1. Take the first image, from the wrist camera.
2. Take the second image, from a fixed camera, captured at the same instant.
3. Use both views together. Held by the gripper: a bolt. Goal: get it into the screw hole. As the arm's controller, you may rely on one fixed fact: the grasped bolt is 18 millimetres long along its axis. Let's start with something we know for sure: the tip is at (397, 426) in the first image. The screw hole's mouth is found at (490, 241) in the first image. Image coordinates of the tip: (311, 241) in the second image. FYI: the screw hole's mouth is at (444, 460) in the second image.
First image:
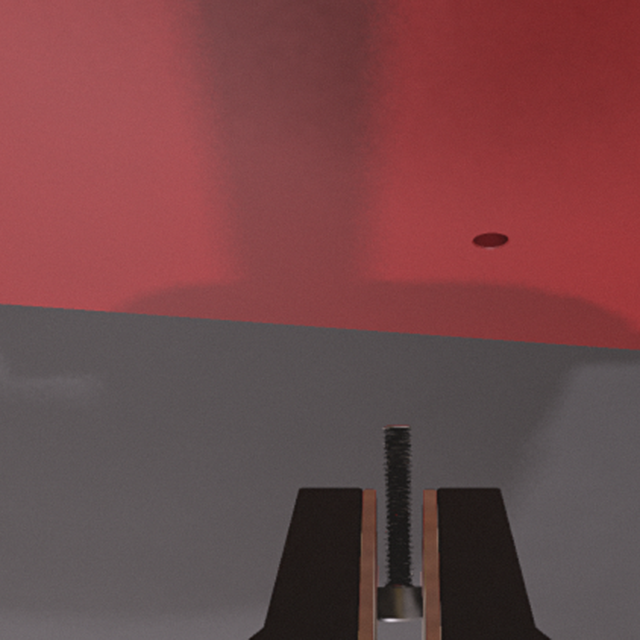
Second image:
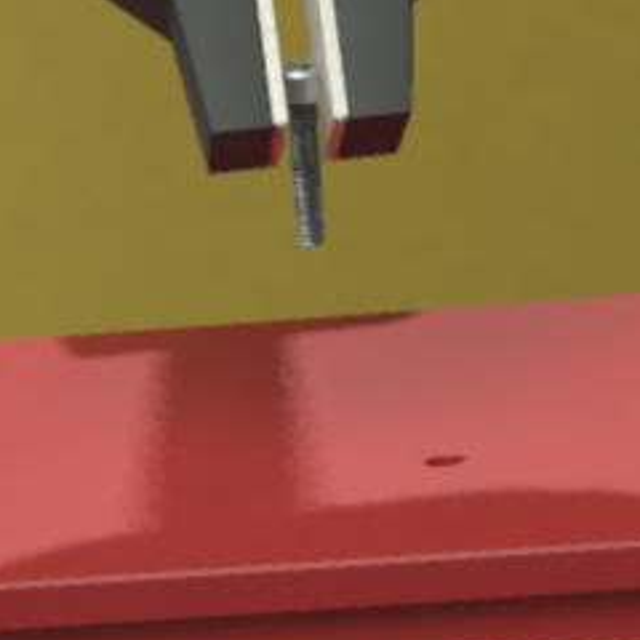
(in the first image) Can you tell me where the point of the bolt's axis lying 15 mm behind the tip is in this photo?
(399, 587)
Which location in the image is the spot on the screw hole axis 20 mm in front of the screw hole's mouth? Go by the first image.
(498, 414)
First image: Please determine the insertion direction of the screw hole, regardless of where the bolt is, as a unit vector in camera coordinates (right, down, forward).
[0.00, -0.87, 0.49]
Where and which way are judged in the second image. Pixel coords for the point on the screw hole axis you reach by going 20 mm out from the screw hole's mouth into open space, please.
(426, 264)
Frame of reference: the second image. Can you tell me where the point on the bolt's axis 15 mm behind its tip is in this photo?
(301, 95)
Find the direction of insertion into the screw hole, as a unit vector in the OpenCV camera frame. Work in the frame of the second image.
[0.09, 0.95, 0.29]
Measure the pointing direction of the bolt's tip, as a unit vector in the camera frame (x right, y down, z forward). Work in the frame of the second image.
[0.04, 0.89, 0.46]
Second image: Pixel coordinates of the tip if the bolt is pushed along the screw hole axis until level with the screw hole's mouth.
(334, 461)
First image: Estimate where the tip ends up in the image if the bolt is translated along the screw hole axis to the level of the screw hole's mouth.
(397, 223)
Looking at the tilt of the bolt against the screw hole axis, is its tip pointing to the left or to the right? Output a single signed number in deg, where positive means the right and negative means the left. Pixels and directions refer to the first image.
0
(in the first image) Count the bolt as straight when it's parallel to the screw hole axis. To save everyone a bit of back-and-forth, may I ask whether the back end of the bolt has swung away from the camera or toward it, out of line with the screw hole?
Away
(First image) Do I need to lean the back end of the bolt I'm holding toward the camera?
Yes.
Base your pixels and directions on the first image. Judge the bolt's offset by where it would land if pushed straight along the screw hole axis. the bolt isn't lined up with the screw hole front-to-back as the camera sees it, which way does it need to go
back, away from the camera
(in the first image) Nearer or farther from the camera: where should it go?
farther
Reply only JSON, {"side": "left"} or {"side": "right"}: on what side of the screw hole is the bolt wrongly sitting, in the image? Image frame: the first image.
{"side": "left"}
